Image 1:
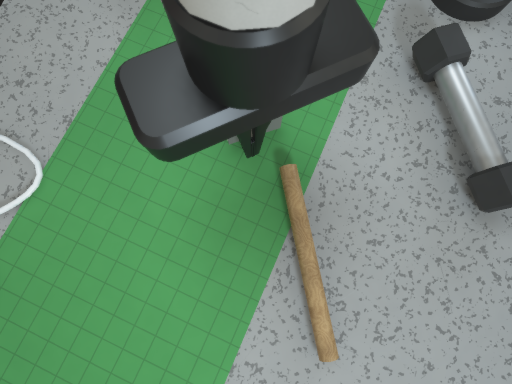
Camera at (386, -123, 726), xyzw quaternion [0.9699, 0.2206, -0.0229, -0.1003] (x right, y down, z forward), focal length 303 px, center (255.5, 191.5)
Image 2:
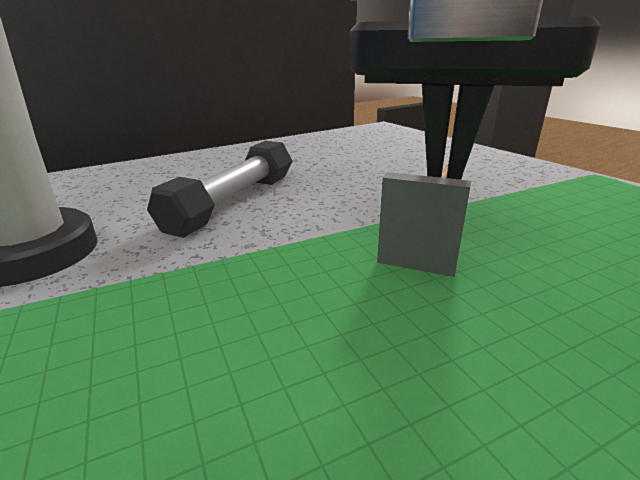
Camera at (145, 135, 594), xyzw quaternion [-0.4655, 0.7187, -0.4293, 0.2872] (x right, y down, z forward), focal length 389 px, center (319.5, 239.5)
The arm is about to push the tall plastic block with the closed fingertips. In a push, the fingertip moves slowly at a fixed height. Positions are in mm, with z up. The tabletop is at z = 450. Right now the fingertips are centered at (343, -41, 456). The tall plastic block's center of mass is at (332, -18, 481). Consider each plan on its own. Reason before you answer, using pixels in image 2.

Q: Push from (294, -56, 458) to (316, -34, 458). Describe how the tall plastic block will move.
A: Center of mass: (420, 224)
Path: (501, 269) to (452, 261)
The line of the push goes through the center of mass.
That leaves almost no lever to turn it.
Answer: It slides along with almost no turn.

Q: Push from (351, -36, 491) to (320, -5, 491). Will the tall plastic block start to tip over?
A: Center of mass: (420, 224)
Path: (427, 197) to (416, 221)
The push is 41 mm up, and the edge of the base is 6 mm past the center of mass.
Tipping takes table friction over about 0.1, and most tables have more.
Answer: Yes

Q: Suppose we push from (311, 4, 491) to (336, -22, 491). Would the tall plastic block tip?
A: Center of mass: (420, 224)
Path: (414, 231) to (423, 208)
The push is 41 mm up, and the edge of the base is 6 mm past the center of mass.
Tipping takes table friction over about 0.1, and most tables have more.
Answer: Yes.
